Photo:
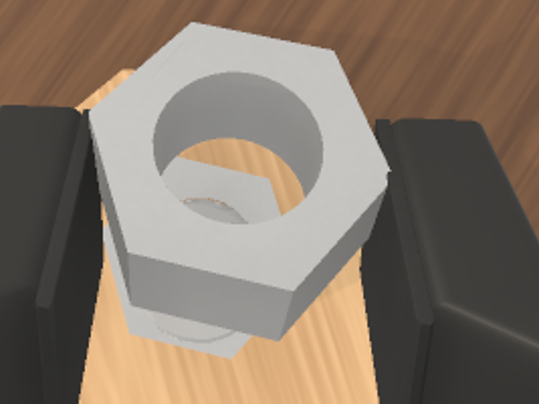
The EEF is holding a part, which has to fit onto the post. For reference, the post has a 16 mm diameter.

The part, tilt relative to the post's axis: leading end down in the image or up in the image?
Down
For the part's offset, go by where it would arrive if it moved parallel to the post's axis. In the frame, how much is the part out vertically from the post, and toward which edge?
7 mm, toward the top edge
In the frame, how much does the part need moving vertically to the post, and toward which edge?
7 mm, toward the bottom edge
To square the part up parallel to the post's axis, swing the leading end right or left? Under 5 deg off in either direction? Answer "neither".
neither
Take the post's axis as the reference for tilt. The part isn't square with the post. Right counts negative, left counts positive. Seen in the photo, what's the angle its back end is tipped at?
-2°
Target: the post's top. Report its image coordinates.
(200, 271)
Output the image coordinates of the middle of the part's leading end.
(229, 206)
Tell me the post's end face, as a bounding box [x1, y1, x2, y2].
[136, 206, 263, 338]
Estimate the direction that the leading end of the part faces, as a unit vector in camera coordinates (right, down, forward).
[-0.01, 0.62, 0.79]
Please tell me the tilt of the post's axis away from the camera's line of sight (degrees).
4 deg
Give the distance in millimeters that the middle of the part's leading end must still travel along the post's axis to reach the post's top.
Can't tell exactly from nearly end-on: roughly 0 to 11 mm. A side view would settle it.
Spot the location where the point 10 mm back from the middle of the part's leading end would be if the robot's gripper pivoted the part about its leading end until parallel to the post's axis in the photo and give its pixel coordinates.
(232, 207)
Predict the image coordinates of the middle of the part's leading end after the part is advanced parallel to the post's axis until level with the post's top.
(227, 205)
